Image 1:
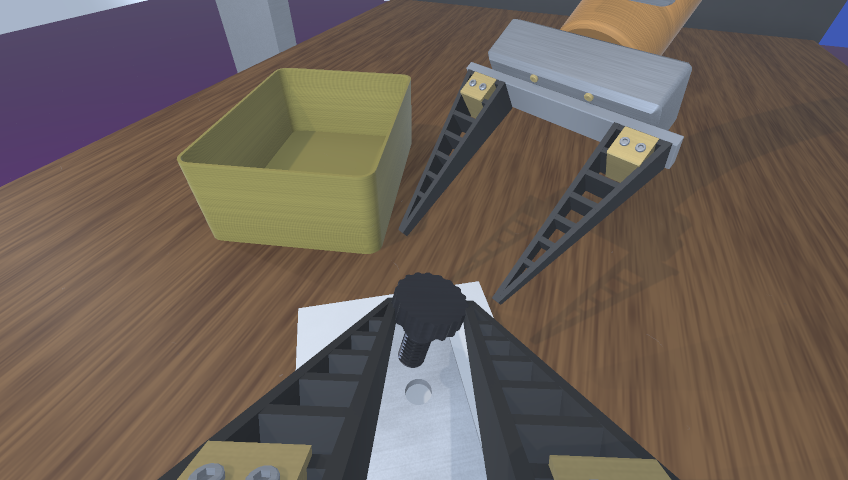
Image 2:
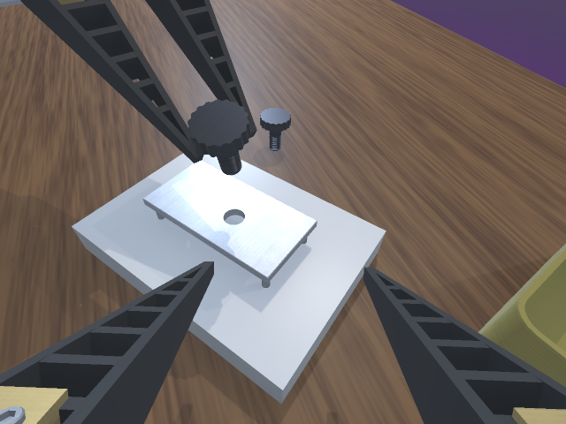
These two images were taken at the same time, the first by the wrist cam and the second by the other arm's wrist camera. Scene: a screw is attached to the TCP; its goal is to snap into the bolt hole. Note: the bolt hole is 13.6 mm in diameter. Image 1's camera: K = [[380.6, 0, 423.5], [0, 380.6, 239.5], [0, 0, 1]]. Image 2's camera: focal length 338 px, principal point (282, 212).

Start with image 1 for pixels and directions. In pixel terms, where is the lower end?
(410, 357)

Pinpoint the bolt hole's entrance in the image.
(418, 391)

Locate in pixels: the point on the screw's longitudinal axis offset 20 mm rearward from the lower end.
(421, 325)

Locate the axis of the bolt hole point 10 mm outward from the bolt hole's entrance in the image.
(418, 382)

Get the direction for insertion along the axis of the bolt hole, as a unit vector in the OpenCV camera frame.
[-0.02, 0.73, 0.68]

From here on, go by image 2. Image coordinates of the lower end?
(231, 167)

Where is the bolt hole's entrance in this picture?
(234, 216)

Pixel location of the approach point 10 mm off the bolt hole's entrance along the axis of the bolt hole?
(232, 205)

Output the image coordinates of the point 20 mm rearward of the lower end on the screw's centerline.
(224, 144)

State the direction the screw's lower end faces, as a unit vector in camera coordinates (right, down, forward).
[0.04, 0.47, 0.88]

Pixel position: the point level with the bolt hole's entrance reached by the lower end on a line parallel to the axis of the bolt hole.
(236, 212)

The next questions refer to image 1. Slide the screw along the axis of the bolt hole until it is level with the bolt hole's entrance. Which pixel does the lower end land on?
(411, 395)

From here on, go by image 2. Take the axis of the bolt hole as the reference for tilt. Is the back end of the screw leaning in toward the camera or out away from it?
toward

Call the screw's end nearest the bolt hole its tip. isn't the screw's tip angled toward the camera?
no

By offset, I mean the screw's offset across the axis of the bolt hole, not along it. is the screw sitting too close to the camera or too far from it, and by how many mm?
too far from the camera, 3.8 mm

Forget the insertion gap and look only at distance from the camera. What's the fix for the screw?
Move it toward the camera.

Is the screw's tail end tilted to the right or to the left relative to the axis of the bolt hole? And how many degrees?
6 deg left

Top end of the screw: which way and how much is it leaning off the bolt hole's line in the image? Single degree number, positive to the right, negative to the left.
-6°

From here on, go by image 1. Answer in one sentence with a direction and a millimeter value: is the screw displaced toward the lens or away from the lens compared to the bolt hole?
It is displaced 2.2 mm toward the lens.
